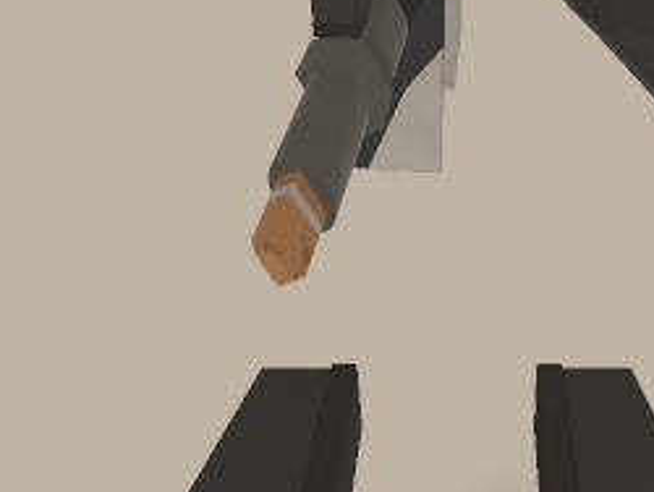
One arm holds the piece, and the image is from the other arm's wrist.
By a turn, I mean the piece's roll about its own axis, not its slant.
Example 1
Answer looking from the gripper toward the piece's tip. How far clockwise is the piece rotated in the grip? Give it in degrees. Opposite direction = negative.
+27.3
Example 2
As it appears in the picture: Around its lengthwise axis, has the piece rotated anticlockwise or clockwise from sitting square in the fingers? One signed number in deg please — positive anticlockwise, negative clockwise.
+27.3
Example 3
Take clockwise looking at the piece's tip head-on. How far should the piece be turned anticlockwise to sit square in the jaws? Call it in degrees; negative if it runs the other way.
-27.3
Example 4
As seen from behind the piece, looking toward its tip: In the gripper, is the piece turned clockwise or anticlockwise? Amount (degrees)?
Clockwise, 27.3 deg
